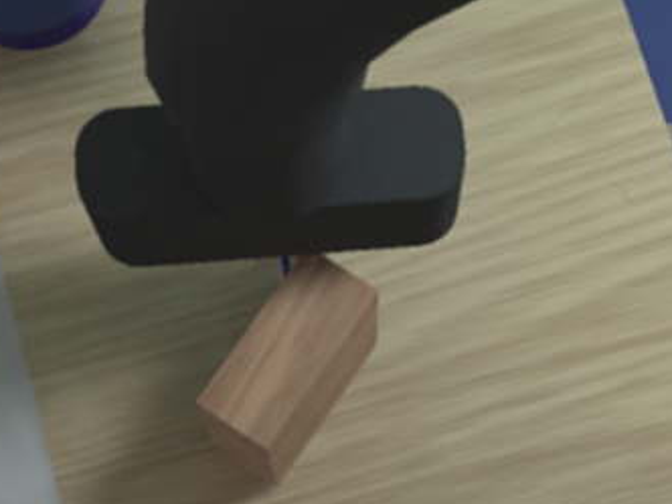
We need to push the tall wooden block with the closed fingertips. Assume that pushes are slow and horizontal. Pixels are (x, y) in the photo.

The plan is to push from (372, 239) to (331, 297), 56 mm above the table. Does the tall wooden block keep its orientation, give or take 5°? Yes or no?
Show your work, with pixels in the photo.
In the photo, it goes mostly down.
The center of mass is at (292, 371). Projected to the push's height, it's at (289, 357).
The push's line passes through the center of mass.
Pushing down, through the center of mass, slides it with almost no turn.
Answer: Yes
